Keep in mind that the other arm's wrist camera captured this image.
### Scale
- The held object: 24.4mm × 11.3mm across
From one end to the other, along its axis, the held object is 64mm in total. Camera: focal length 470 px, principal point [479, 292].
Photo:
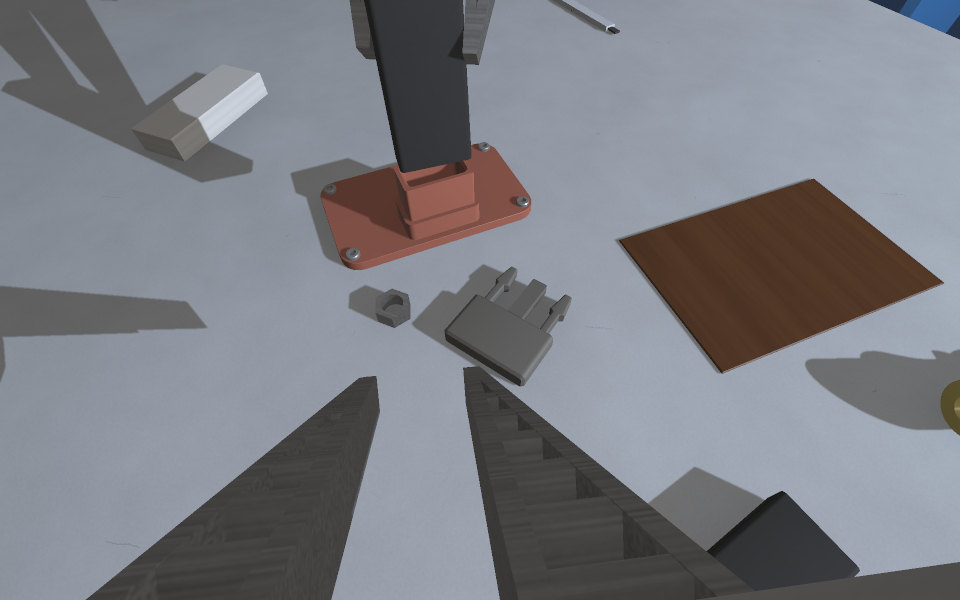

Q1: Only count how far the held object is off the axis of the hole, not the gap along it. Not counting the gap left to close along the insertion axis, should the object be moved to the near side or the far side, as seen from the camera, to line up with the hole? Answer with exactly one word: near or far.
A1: far
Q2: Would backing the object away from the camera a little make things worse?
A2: No
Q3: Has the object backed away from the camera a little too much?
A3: No
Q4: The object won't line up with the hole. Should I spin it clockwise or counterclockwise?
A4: Spin it 6° counterclockwise.
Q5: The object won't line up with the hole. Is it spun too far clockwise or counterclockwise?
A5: It's spun 6° too far clockwise.
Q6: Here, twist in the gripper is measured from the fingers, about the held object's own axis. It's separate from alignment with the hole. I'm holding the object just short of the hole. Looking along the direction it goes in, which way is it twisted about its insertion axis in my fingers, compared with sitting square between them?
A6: Counterclockwise
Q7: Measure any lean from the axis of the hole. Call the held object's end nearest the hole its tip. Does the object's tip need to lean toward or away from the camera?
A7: It needs to lean away from the camera.
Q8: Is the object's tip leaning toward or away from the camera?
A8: It's leaning toward the camera.
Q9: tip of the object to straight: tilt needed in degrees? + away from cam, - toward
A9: +2°
